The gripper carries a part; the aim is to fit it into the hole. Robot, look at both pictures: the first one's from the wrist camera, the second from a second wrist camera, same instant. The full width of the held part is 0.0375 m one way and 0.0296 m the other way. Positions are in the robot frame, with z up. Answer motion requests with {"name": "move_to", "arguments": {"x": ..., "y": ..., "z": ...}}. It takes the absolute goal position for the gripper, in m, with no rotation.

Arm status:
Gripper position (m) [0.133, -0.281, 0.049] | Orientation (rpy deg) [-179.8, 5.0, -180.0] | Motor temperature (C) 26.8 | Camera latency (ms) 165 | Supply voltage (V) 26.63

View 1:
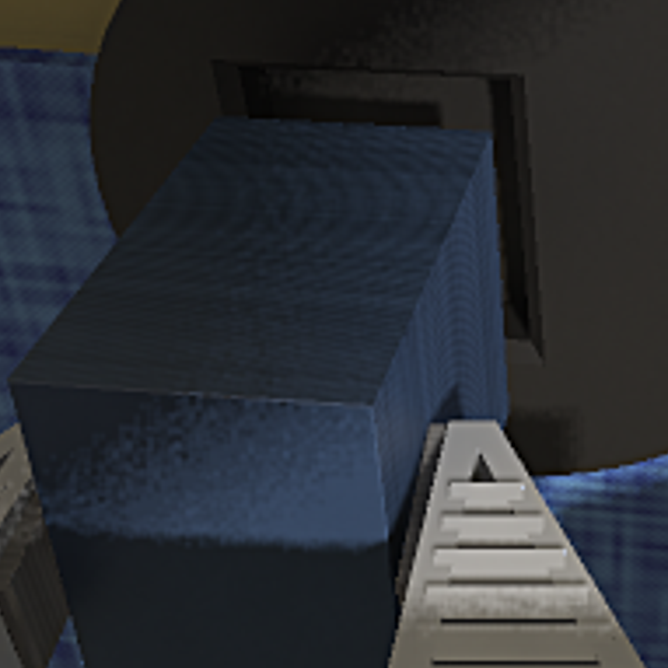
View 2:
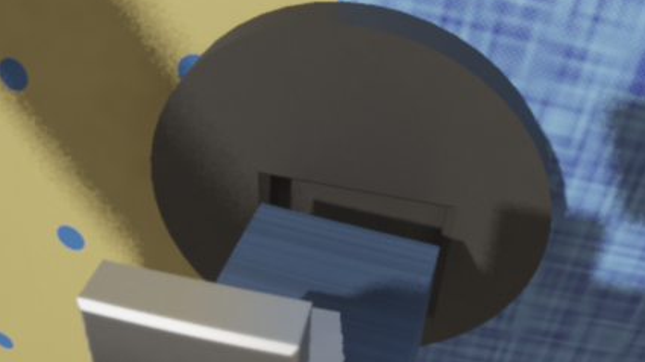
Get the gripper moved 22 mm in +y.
{"name": "move_to", "arguments": {"x": 0.133, "y": -0.259, "z": 0.049}}
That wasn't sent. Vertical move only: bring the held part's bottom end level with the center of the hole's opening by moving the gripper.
{"name": "move_to", "arguments": {"x": 0.133, "y": -0.281, "z": 0.041}}
